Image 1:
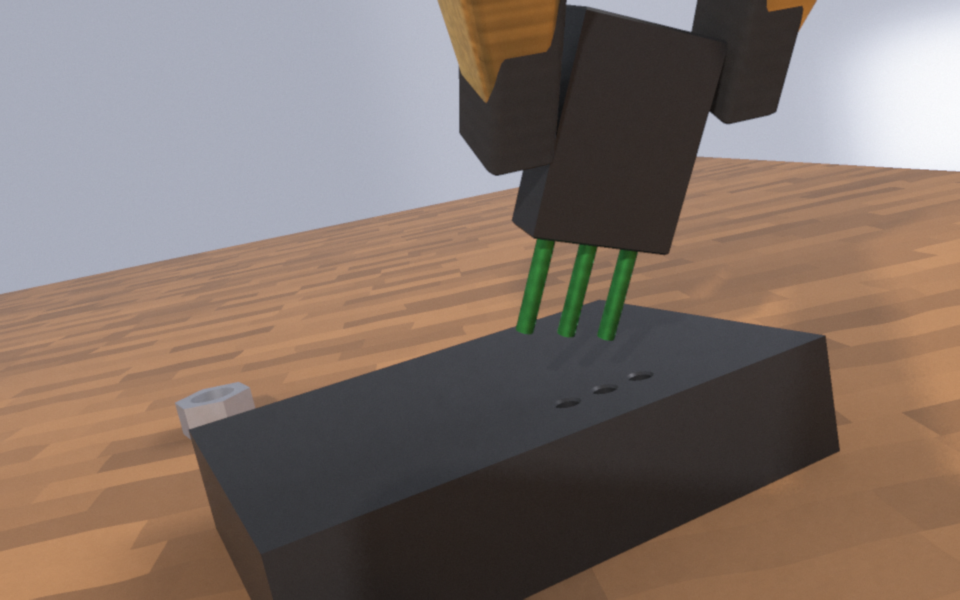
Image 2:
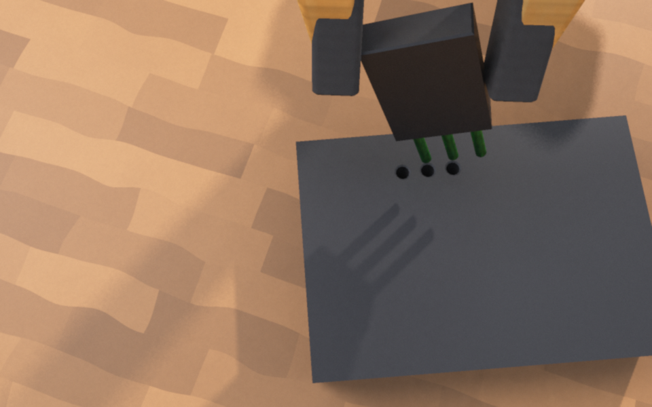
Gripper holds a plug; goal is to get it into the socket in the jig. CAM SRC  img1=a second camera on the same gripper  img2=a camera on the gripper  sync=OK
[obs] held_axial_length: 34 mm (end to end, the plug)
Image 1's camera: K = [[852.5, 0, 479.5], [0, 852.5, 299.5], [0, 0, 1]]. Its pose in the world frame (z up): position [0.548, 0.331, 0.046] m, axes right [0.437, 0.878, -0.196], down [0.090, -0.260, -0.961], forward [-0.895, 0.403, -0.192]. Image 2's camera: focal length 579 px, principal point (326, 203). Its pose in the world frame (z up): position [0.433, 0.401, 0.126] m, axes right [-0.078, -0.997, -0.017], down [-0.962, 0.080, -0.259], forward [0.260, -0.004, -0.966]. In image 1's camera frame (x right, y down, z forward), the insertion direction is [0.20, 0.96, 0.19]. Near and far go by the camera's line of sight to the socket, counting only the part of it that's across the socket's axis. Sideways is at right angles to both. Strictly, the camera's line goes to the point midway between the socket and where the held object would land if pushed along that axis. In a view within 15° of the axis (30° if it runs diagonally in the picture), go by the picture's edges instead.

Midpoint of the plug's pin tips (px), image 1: (565, 334)
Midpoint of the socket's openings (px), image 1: (604, 389)
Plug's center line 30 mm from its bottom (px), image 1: (635, 59)
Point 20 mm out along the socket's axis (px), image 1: (573, 217)
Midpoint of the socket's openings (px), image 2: (427, 170)
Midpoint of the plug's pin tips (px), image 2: (453, 155)
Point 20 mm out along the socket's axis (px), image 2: (446, 132)
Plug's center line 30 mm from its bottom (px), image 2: (419, 45)
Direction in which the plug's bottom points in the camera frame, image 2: [0.34, 0.47, 0.81]
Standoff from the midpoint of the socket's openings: 7.6 mm
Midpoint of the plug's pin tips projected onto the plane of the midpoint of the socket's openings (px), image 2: (445, 168)
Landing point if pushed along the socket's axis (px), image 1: (577, 398)
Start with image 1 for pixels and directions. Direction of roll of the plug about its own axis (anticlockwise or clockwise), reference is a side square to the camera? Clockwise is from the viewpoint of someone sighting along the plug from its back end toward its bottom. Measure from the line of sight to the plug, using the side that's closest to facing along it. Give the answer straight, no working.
Anticlockwise
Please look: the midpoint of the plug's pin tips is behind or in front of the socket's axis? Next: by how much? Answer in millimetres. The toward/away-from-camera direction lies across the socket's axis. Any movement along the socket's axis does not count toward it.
In front, 1.9 mm
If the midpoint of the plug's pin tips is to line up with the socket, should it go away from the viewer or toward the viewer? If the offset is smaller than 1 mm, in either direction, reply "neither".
Away
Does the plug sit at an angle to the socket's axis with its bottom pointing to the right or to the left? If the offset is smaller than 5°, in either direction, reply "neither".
Left
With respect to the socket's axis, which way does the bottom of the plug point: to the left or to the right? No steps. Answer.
Left
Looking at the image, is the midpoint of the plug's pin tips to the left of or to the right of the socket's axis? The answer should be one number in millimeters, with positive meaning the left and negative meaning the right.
+3.1
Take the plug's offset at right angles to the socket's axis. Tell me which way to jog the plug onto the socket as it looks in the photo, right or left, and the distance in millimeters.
Right, 3.1 millimeters
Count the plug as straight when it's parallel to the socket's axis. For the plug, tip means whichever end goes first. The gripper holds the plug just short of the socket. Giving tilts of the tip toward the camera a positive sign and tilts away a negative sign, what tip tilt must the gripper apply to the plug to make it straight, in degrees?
+5°
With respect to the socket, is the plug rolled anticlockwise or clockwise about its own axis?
Clockwise
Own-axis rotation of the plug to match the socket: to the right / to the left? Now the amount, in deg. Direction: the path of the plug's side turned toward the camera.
Right, 7°
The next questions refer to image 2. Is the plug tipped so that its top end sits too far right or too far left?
left
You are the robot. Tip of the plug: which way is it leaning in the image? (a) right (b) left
a
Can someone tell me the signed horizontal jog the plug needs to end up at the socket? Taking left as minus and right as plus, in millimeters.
-3.0 mm
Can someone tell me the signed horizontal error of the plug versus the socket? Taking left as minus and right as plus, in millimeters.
+3.0 mm
